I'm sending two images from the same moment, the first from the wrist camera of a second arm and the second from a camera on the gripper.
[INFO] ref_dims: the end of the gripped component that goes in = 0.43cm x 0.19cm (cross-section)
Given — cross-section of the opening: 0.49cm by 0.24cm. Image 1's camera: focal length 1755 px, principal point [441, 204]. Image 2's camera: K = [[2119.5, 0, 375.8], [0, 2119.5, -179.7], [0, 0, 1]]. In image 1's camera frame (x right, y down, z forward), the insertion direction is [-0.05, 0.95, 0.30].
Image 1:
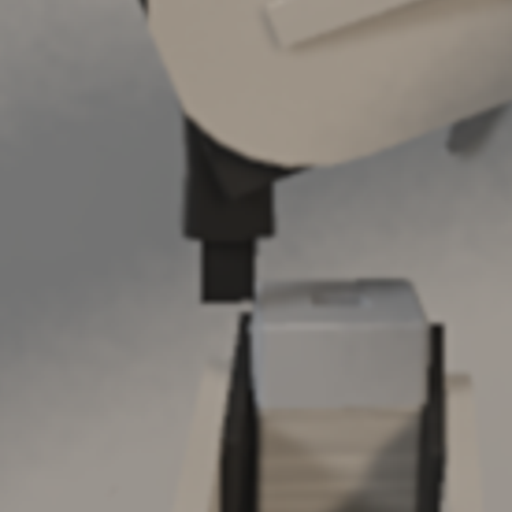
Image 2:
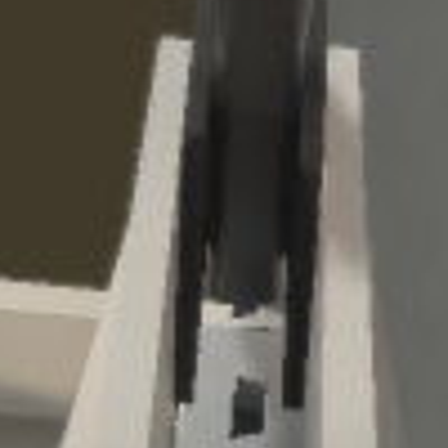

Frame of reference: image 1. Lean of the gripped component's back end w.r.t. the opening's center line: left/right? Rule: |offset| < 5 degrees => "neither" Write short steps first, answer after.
Tip at [226, 299]
10 mm back along its center line: [228, 175]
If it were straight, that would be at [228, 175]
The difference has a component of 0.0 px left
At about 13.33 px/mm, that's 0.0 / 13.33 = 0.0 mm
Its back end leans asin(0.0 / 10) = 0° that way
=> neither
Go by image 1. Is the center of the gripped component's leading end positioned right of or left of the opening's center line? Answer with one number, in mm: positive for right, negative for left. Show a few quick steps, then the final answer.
Tip at [226, 299], opening at [338, 300]
Gap along the axis ≈ 0.5 mm
Pushed straight in, it lands at [226, 305]
Its miss has a component of 112.0 px left
Scale that way ≈ 12.87 px/mm
Offset = 112.0 / 12.87 = 8.7 mm
=> -8.7
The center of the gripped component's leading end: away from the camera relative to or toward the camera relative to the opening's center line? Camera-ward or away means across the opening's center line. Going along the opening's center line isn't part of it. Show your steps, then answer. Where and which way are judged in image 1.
Image 1: tip at [226, 299], opening at [338, 300]
Image 2: tip at [244, 294], opening at [249, 407]
Let g be the gap along the axis, d the offset away from image 1's camera, and s the offset to the right in image 1
s ≈ -8.7 mm
In image 1 it looks -0.2 mm out along the axis: 0.94 g + 0.35 d + 0.01 s = -0.2
In image 2 it looks -1.0 mm across the axis (right is positive): 1.0 d - 0.07 s = -1.0
Solving: g = 0.5 mm, d = -1.6 mm
=> toward
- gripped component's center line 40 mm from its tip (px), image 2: [260, 17]
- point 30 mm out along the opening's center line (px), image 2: [261, 223]
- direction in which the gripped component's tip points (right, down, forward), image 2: [-0.07, 0.61, 0.79]
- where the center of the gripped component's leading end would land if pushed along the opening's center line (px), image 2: [244, 297]
